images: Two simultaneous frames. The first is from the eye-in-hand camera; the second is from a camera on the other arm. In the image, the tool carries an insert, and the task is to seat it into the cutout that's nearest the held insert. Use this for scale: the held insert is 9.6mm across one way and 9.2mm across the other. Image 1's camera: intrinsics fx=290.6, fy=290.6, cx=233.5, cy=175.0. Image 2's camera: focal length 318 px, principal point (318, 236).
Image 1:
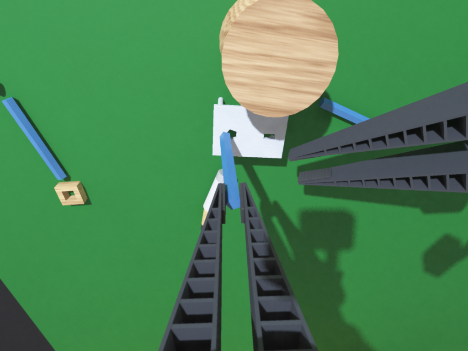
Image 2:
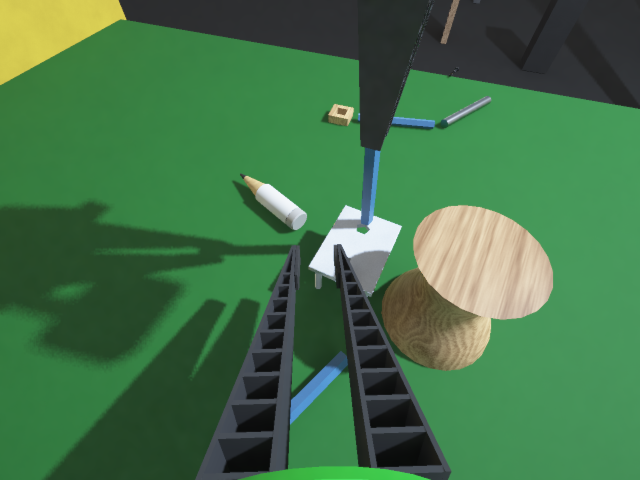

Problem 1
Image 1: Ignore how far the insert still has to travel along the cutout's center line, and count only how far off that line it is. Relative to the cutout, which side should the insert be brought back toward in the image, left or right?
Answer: Right
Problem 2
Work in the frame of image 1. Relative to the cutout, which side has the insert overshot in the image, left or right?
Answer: Left
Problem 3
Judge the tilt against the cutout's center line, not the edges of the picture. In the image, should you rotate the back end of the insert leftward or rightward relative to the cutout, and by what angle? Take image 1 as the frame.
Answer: Leftward, 4°
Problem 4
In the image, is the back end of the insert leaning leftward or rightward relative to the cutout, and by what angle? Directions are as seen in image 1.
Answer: Rightward, 4°
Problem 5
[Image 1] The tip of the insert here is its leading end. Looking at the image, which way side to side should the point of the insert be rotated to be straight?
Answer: Right
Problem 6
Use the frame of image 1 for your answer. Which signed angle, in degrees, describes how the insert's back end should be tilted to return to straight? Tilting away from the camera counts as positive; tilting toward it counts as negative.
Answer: -4°
